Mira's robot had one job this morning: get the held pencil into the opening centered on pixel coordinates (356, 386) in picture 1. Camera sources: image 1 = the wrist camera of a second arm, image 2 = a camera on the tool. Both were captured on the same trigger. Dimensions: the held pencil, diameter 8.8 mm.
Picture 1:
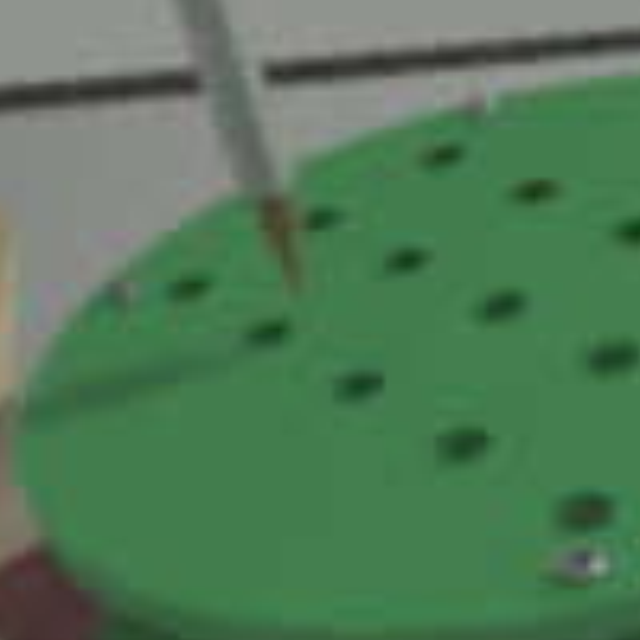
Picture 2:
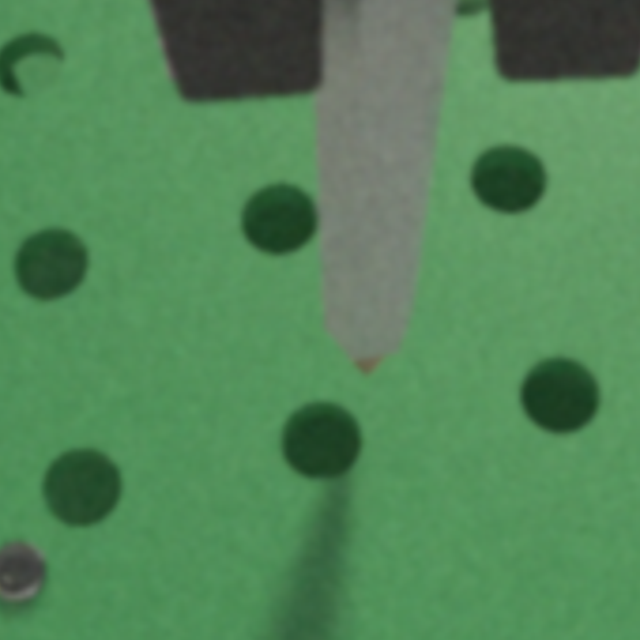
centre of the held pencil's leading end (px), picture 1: (302, 298)
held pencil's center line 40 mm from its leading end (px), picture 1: (221, 46)
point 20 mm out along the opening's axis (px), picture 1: (324, 262)
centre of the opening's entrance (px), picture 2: (560, 395)
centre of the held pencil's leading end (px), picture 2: (366, 371)
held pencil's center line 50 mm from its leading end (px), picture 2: (374, 199)
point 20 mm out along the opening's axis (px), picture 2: (581, 335)
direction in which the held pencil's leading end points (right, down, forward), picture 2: [-0.10, 0.19, 0.98]
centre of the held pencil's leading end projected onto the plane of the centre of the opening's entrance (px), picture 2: (366, 387)
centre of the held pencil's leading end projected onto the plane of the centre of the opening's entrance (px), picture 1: (311, 331)
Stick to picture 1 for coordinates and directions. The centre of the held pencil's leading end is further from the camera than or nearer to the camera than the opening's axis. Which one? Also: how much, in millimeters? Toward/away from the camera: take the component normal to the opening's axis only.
further, 21.2 mm
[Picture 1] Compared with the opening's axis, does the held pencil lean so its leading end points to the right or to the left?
right
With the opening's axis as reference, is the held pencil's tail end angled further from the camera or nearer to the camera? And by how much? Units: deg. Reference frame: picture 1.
nearer, 2°
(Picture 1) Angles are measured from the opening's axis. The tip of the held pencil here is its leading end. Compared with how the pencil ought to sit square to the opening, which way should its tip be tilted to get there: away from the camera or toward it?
Toward it
